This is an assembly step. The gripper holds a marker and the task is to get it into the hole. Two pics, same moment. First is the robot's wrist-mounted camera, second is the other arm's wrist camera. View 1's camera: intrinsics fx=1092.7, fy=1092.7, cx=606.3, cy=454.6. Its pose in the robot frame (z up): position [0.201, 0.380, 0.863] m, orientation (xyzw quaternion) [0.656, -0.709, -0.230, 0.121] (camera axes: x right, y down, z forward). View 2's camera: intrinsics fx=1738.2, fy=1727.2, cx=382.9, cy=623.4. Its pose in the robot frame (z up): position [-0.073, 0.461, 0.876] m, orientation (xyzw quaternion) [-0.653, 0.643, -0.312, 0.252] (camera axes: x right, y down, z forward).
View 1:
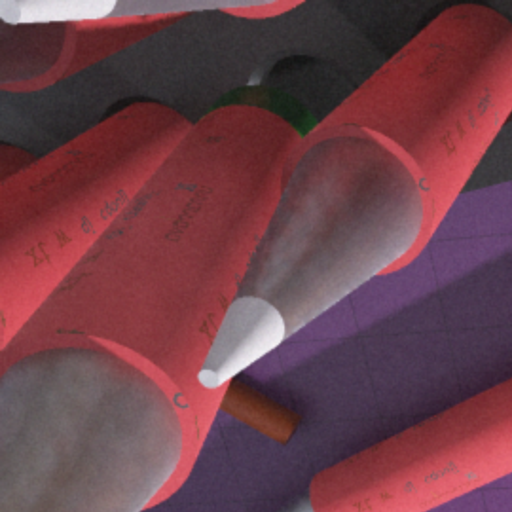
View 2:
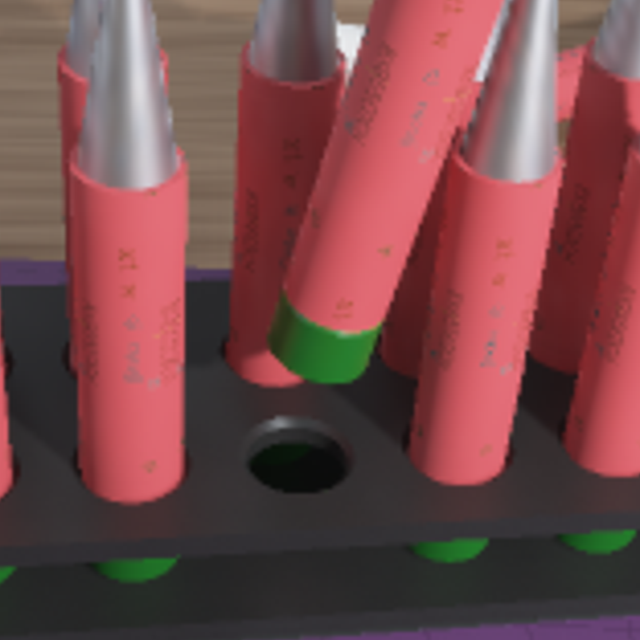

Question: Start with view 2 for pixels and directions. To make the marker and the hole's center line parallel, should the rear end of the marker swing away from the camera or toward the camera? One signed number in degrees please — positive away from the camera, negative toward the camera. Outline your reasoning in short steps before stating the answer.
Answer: If it were straight, the marker would be seen about 52° from end-on
It's seen about 53° from end-on
Its rear end leans 53 - 52 = 1° away from the camera, so its leading end points toward the camera
=> -1
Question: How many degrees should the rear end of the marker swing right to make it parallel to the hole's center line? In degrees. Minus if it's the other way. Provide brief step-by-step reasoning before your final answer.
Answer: Leading end at [315, 353]
50 mm back along its center line: [404, 96]
If it were straight, that would be at [339, 85]
The difference has a component of 66.7 px right
At about 6.8 px/mm, that's 66.7 / 6.8 = 9.8 mm
Its rear end leans asin(9.8 / 50) = 11° that way, so its leading end points left
=> -11
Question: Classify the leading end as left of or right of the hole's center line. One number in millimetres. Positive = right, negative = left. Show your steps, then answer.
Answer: Leading end at [315, 353], hole at [297, 454]
Gap along the axis ≈ 21.4 mm
Pushed straight in, it lands at [307, 449]
Its miss has a component of 9.1 px right
Scale that way ≈ 5.68 px/mm
Offset = 9.1 / 5.68 = 1.6 mm
=> 1.6
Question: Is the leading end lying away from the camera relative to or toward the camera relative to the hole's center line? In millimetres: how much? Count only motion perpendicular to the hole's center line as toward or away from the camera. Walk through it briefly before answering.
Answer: View 2: leading end at [315, 353], hole at [297, 454]
View 1: leading end at [265, 144], hole at [307, 113]
Let g be the gap along the axis, d the offset away from view 2's camera, and s the offset to the right in view 2
s ≈ 1.6 mm
In view 2 it looks 17.1 mm out along the axis: 0.75 g + 0.66 d = 17.1
In view 1 it looks 7.5 mm out along the axis: 0.44 g - 0.48 d - 0.76 s = 7.5
Solving: g = 21.5 mm, d = 1.5 mm
=> 1.5 mm away
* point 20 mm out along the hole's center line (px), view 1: [261, 152]
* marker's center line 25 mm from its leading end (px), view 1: [230, 200]
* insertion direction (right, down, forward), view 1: [0.11, -0.55, 0.83]
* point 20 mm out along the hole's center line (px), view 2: [304, 365]
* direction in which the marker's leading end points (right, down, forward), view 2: [-0.29, 0.65, 0.70]
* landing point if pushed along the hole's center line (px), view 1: [314, 102]
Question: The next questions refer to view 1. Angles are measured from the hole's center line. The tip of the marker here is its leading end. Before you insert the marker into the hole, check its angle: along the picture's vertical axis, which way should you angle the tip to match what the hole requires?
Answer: Up
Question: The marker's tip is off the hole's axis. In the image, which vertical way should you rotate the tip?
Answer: Up
